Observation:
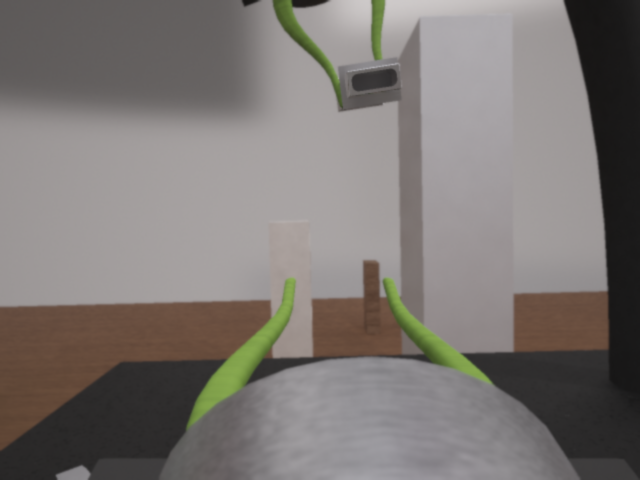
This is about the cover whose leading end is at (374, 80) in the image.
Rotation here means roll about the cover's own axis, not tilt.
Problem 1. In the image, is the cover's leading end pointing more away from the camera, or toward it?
Toward

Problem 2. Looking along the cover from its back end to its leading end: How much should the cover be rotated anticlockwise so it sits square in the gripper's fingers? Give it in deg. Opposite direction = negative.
-10
